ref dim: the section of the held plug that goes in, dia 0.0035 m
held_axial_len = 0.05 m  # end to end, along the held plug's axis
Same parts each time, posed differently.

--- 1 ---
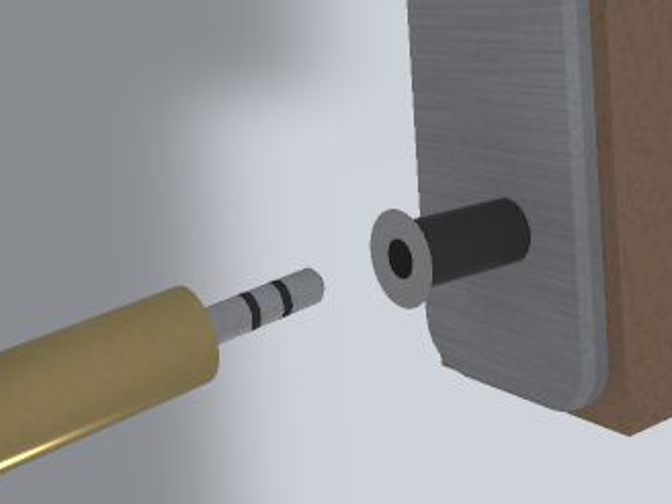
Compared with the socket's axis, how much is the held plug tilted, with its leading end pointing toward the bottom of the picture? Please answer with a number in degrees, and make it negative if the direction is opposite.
-5.9
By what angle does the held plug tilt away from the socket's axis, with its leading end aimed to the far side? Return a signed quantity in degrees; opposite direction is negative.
+1.2
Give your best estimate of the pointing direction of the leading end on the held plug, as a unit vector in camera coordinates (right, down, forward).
[0.75, -0.17, 0.64]

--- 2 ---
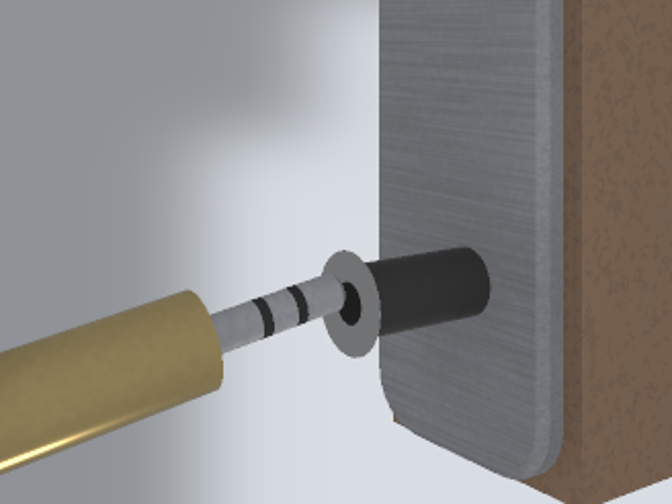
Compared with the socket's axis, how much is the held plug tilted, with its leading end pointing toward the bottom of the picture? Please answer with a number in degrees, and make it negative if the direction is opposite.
-8.6
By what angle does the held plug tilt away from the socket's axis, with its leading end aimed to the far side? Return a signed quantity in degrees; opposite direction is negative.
-6.9
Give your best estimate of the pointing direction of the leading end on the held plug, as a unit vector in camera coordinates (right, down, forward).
[0.83, -0.18, 0.53]
